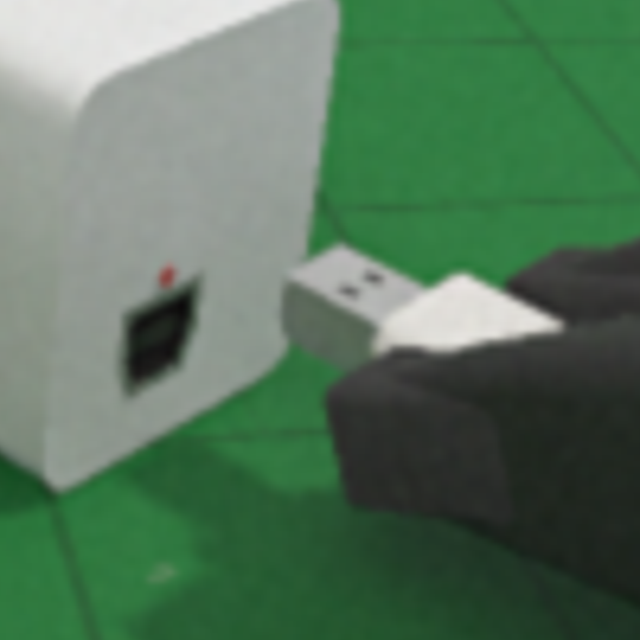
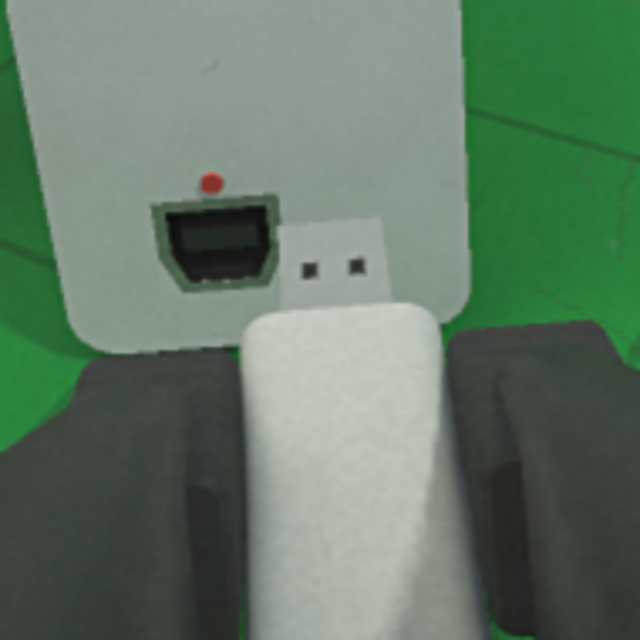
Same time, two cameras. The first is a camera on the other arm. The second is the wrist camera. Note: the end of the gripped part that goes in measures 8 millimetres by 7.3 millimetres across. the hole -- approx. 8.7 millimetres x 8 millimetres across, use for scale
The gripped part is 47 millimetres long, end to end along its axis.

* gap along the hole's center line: 9 mm
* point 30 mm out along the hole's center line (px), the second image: (218, 530)

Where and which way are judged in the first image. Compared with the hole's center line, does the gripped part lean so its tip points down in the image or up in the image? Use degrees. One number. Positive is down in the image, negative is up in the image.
0
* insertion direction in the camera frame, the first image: [-0.75, -0.38, 0.54]
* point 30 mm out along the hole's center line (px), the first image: (422, 491)
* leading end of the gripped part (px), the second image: (332, 255)

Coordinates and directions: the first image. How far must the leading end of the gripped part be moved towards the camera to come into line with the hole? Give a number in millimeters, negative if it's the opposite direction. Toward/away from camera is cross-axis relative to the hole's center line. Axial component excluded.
+4

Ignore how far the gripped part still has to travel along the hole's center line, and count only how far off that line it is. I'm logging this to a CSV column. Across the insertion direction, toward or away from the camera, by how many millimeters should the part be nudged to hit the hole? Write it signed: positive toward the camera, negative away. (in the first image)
4
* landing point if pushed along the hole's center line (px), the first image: (232, 253)
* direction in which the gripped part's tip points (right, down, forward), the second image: [-0.01, -0.49, 0.87]
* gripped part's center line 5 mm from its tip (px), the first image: (349, 316)
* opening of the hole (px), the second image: (220, 244)
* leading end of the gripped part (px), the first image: (306, 292)
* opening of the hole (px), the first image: (158, 339)
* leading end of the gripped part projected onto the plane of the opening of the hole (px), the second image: (326, 185)
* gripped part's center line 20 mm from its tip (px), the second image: (350, 451)
